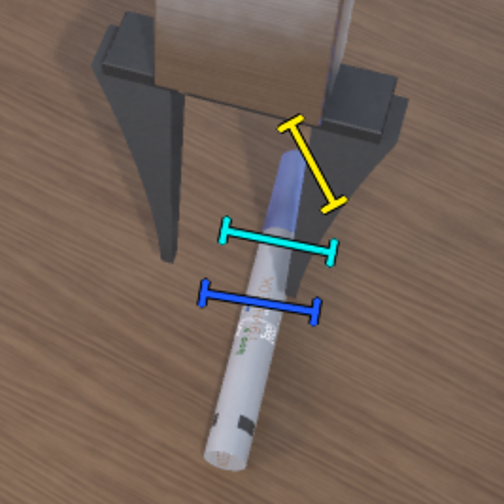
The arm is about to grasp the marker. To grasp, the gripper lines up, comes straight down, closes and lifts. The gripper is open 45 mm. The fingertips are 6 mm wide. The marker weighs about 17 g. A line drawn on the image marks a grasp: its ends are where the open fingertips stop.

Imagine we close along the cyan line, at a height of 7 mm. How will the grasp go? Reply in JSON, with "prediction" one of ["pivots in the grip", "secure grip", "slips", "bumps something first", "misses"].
{"prediction": "secure grip"}
